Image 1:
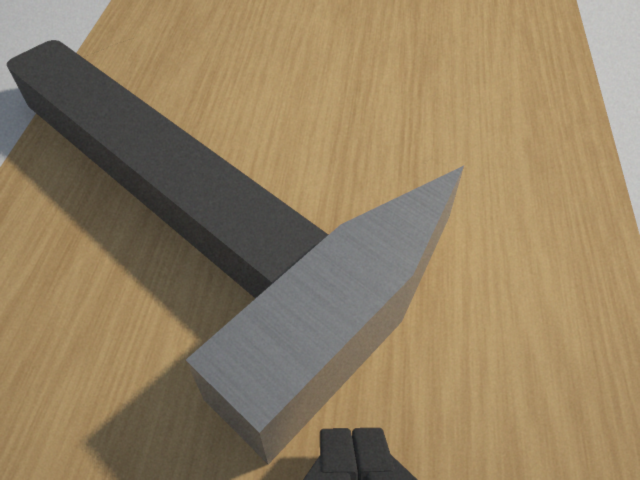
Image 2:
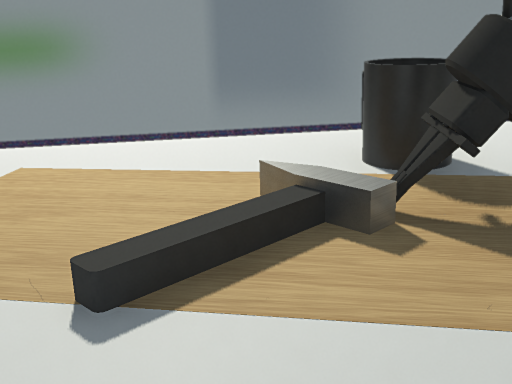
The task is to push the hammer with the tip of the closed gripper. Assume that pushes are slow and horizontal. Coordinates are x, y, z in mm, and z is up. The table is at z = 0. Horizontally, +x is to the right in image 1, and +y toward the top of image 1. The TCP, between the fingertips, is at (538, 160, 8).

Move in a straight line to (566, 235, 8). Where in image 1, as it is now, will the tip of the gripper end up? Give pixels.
(417, 241)

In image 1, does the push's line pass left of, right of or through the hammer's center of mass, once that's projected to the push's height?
Right of it

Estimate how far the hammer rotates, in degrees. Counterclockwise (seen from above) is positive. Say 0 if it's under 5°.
11

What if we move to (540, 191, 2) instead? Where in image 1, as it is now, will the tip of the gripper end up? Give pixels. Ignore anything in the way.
(353, 354)

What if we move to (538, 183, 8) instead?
(349, 370)
